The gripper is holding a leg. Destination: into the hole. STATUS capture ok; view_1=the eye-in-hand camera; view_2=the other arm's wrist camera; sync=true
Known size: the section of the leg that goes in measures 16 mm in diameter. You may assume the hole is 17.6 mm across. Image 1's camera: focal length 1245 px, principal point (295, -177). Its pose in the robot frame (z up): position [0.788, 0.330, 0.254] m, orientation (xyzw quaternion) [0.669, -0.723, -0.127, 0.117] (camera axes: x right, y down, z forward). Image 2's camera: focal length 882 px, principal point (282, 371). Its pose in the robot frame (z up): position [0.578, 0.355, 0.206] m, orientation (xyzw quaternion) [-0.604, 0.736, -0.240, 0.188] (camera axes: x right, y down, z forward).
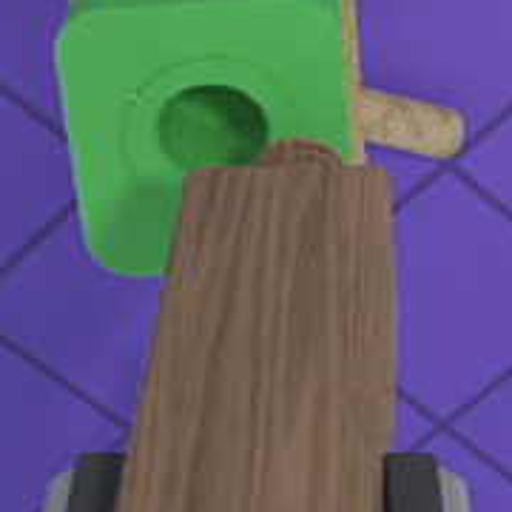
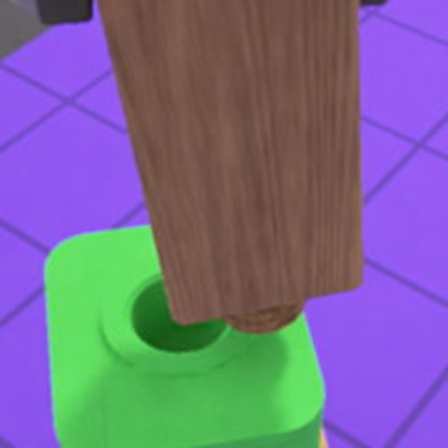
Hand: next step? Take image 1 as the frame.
Swing the leg's tail end 4.5 degrees right and 2.5 degrees towards the camera, pivoting on its tip. Move the leg 14.0 mm left and 2.9 mm towards the camera. Then slide it straight in.
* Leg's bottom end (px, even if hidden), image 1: (301, 176)
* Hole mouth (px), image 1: (212, 136)
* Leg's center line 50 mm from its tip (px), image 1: (268, 450)
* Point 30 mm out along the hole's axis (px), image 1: (198, 265)
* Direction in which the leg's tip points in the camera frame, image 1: [0.08, -0.38, 0.92]
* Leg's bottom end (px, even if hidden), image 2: (261, 298)
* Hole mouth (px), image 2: (180, 309)
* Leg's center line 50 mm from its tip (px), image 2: (227, 46)
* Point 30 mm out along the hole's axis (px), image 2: (163, 179)
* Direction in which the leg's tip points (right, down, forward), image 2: [0.06, 0.54, 0.84]
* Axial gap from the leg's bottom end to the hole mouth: 5.4 mm
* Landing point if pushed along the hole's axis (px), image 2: (261, 318)
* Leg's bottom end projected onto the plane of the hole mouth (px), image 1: (301, 155)
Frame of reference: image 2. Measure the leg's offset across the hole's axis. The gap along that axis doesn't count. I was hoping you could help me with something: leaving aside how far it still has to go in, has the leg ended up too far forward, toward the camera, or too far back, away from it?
forward
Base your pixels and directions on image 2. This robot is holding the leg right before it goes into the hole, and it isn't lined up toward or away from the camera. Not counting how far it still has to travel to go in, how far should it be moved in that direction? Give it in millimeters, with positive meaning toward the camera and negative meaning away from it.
-3.2 mm
